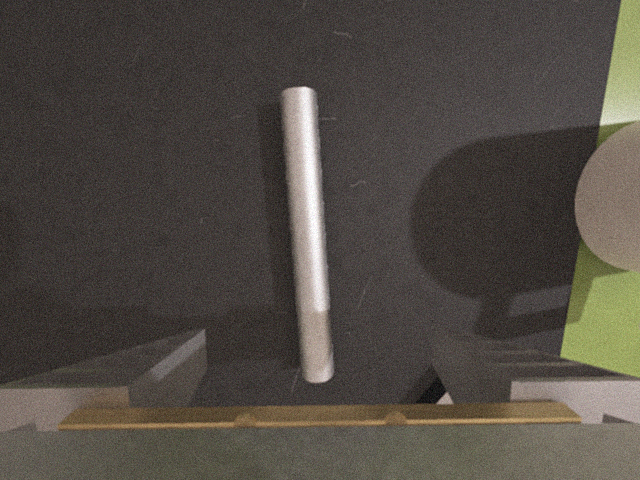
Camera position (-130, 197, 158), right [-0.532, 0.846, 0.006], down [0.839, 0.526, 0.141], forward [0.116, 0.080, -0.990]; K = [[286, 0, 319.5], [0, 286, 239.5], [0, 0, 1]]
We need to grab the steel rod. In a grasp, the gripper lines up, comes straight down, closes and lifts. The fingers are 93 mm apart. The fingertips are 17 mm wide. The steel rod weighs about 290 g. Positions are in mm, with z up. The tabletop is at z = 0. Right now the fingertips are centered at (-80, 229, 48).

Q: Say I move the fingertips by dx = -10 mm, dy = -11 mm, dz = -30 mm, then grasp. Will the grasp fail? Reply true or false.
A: true
